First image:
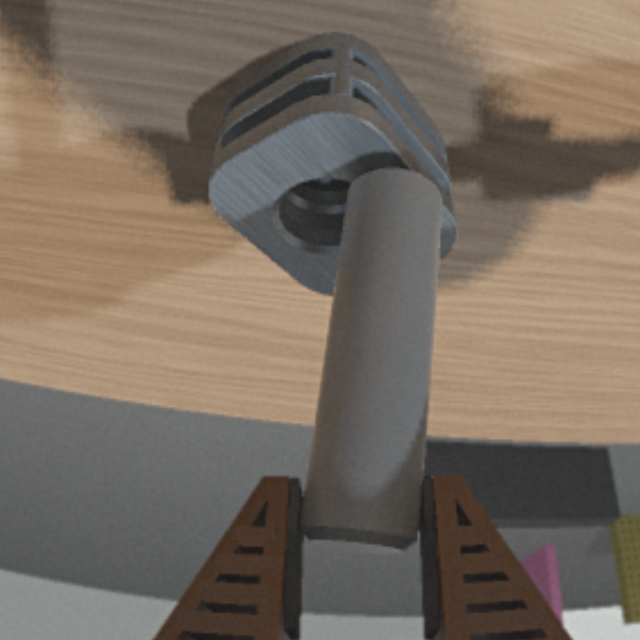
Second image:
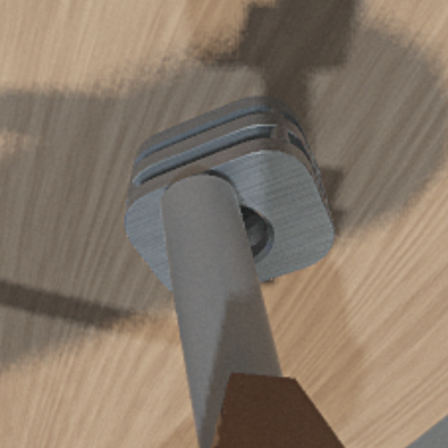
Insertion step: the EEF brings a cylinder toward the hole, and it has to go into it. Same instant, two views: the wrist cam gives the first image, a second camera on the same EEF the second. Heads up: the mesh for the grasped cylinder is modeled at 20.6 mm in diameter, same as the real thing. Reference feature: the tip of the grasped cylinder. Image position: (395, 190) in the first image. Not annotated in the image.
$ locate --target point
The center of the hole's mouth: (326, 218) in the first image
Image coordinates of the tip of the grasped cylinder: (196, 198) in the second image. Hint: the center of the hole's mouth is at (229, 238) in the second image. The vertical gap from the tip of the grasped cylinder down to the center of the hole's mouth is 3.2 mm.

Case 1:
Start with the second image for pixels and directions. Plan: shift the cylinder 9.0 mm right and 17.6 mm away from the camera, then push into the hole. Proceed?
Not yet. Tilt the cylinder's tail end 9 degrees left and 9 degrees toward the camera, pivoting on its tip. Then make that move, and slide it straight in.
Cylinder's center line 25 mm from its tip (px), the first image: (385, 292)
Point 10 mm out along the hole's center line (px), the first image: (325, 250)
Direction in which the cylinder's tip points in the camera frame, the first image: [0.12, -0.84, 0.54]
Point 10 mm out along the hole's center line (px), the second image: (231, 262)
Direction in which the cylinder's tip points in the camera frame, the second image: [-0.16, -0.87, 0.46]
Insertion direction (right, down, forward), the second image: [0.00, -0.81, 0.59]
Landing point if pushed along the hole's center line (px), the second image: (197, 191)
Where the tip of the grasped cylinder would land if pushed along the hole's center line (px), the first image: (395, 180)
